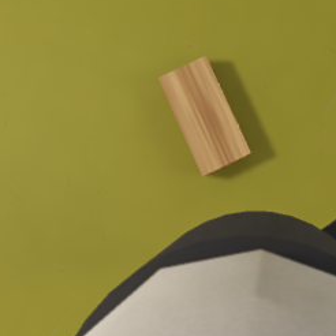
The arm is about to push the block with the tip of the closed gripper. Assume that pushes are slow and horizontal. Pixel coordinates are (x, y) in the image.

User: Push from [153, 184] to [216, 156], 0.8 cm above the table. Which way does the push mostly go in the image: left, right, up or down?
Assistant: right

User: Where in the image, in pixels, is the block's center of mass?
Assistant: [205, 116]

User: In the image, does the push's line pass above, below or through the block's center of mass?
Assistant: Below it

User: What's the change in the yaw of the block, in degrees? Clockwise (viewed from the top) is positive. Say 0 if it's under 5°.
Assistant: -24
